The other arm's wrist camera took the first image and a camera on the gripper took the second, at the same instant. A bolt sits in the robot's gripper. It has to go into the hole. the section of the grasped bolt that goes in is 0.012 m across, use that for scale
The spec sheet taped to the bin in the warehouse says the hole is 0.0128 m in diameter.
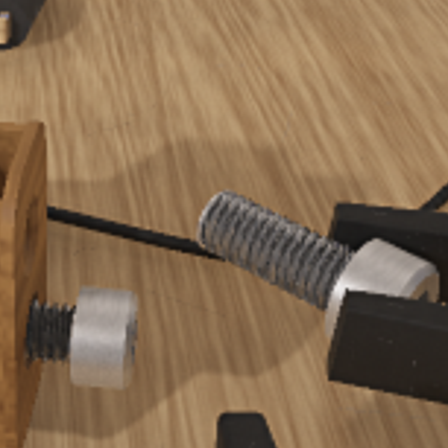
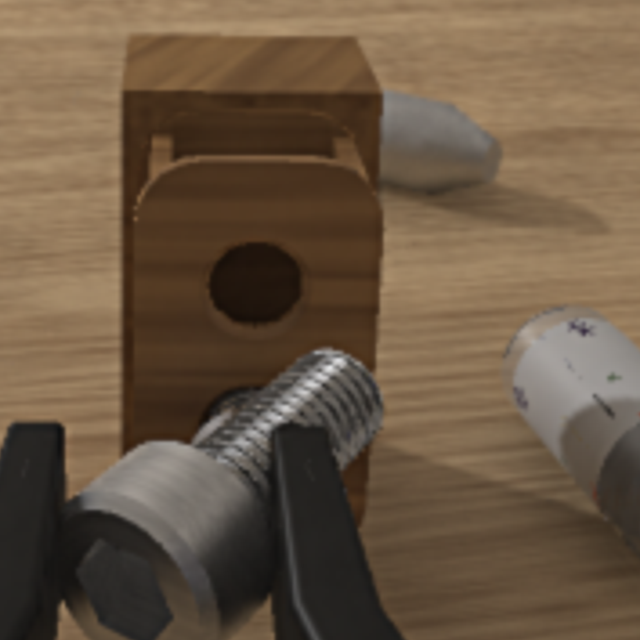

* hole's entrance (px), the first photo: [31, 235]
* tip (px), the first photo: [215, 218]
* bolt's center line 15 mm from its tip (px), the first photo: [284, 253]
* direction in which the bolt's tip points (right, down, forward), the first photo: [-0.73, -0.38, 0.56]
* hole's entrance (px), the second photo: [256, 289]
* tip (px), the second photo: [339, 396]
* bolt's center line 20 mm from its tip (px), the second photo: [242, 484]
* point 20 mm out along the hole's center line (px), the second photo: [265, 361]
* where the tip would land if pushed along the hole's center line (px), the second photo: [311, 273]
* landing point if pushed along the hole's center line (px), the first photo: [38, 202]
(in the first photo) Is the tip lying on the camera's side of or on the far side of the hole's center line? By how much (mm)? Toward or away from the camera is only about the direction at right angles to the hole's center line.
4.6 mm to the far side
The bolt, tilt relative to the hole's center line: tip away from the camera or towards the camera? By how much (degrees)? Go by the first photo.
29.0° away
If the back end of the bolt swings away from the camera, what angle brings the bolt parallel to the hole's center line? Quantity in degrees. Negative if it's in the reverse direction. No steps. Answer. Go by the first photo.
29.0
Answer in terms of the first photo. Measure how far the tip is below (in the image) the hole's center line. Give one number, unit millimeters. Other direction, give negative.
-6.1
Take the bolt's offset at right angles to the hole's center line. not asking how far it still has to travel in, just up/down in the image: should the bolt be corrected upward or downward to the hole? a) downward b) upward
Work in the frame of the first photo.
a
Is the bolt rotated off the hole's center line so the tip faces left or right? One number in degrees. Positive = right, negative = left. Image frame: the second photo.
34.3
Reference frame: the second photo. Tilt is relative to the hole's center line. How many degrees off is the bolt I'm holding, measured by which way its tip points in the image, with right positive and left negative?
34.3°
